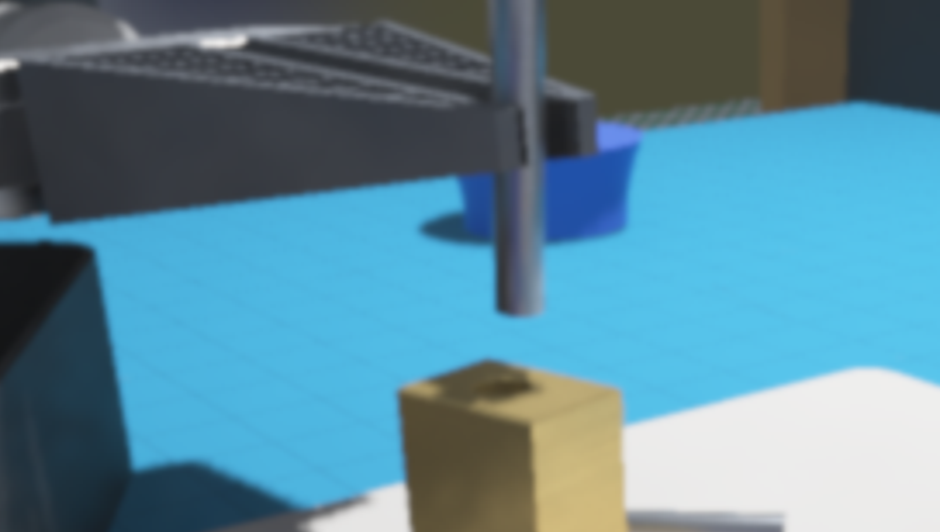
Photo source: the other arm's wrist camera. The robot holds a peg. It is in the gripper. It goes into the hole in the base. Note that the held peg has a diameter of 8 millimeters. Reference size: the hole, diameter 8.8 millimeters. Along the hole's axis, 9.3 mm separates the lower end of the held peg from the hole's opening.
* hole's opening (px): (502, 386)
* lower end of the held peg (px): (519, 310)
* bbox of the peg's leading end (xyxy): [494, 302, 545, 317]
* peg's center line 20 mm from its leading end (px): (518, 180)
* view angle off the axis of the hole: 73°
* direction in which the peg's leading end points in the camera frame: [-0.04, 0.88, 0.48]
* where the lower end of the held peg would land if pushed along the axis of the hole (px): (522, 367)
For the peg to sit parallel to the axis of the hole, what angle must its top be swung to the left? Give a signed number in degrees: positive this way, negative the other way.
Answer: 3
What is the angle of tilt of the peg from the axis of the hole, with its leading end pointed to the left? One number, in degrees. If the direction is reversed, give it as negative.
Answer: 3
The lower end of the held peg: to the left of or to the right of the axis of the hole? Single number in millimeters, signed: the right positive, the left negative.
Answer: 3.4
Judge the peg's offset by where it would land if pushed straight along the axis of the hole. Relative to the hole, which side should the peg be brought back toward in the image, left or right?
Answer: Left
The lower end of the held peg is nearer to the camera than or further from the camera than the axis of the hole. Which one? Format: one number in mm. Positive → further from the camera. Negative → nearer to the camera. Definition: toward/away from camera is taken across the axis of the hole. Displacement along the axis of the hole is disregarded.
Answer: 9.4
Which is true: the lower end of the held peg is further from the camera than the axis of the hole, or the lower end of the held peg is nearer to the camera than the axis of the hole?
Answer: further
